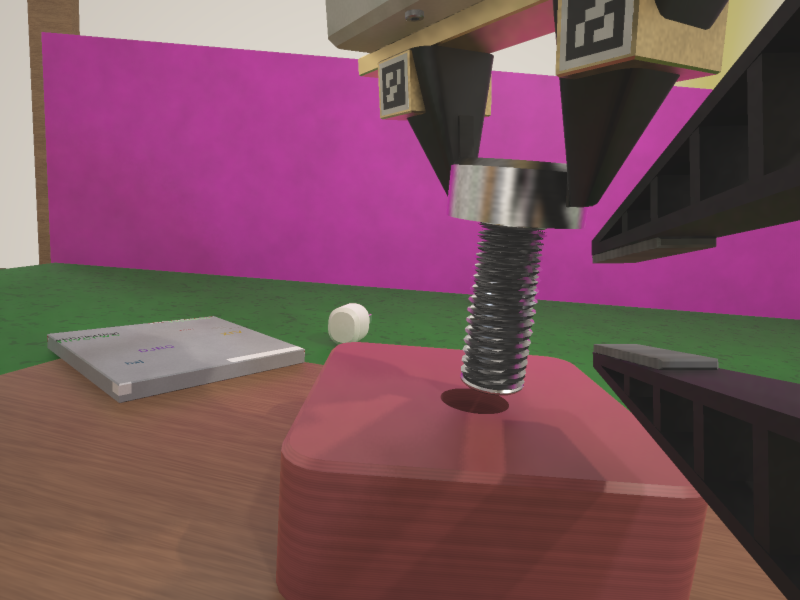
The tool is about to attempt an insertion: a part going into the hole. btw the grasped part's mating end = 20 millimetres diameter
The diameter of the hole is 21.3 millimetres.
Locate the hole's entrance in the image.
(474, 400)

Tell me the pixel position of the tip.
(491, 382)

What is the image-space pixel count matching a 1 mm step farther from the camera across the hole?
1.1

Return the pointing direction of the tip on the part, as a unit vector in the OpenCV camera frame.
[-0.08, 0.96, 0.25]

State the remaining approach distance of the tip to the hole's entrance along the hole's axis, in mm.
7 mm

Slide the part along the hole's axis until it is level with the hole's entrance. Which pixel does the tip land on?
(488, 402)

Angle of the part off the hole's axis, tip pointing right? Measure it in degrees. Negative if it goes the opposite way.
-1

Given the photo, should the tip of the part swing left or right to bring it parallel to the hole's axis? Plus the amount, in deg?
right, 1 degree

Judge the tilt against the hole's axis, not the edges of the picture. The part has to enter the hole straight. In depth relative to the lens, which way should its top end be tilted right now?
Away from the lens

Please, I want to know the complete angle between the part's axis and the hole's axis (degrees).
5 degrees

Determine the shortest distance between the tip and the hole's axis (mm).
4 mm
